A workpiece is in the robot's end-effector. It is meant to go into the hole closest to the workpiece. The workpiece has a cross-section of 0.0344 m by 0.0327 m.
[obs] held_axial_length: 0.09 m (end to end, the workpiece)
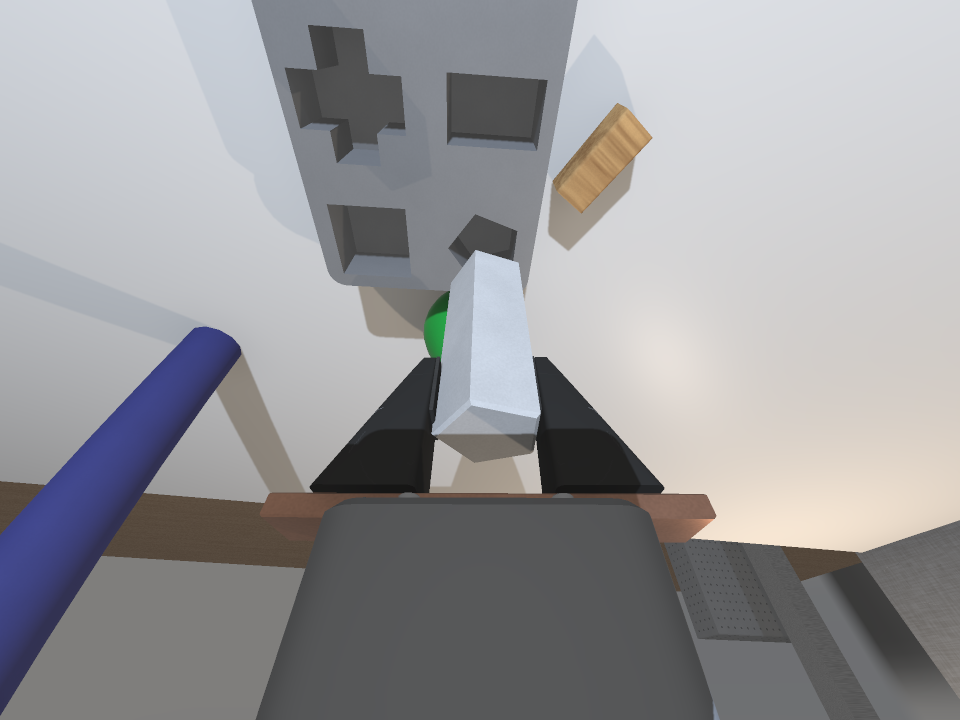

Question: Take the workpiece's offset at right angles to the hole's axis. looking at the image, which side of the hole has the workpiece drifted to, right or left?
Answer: right
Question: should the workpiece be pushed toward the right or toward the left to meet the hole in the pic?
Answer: toward the left
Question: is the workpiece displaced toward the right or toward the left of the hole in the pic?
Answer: toward the right
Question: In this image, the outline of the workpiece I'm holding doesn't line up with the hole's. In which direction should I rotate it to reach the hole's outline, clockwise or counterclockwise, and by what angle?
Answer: Clockwise, 4°.
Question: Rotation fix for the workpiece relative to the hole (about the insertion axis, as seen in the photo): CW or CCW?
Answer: CW
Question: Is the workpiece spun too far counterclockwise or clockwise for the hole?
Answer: Counterclockwise
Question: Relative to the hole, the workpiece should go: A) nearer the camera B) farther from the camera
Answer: B
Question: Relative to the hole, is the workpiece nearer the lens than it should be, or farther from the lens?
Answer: Nearer
